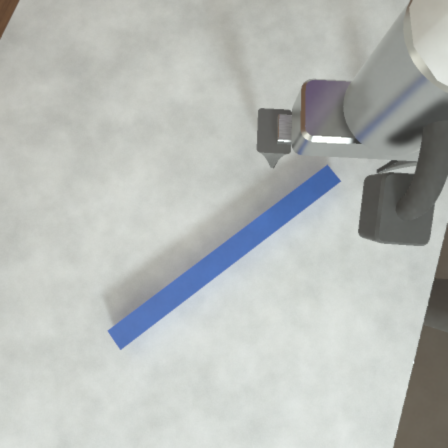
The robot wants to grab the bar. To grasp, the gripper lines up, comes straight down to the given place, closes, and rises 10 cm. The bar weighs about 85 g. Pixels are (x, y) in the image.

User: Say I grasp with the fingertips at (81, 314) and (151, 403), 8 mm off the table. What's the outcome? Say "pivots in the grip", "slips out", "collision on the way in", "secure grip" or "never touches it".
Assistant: never touches it
